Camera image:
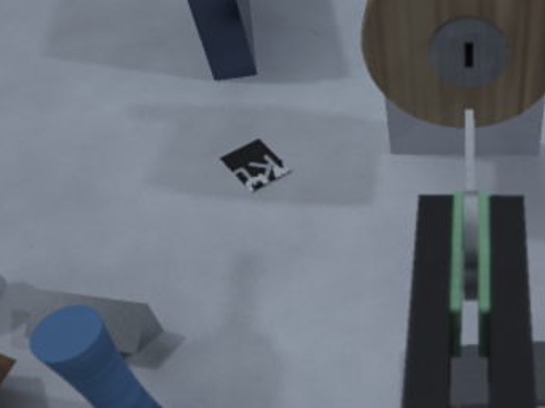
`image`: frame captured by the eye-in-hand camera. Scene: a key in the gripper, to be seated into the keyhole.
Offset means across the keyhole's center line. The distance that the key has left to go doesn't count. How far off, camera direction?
0.8 mm too far from the camera.
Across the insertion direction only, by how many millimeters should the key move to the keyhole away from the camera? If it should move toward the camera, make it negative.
-0.8 mm
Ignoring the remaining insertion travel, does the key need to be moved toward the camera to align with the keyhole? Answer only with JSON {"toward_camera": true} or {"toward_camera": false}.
{"toward_camera": true}
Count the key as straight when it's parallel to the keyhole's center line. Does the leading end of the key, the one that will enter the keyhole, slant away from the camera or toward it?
toward
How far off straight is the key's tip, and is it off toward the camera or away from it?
5°, toward the camera
